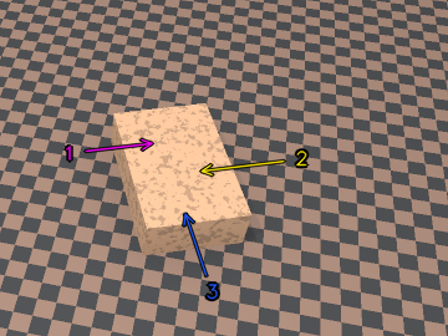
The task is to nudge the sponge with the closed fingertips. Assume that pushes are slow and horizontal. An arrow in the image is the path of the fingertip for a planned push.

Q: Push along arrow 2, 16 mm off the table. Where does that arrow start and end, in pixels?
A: From (284, 161) to (201, 171)

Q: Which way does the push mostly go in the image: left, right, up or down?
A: left

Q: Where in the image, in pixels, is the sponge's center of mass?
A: (175, 175)

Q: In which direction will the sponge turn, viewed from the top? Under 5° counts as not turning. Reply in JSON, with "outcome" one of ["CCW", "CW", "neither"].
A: {"outcome": "neither"}
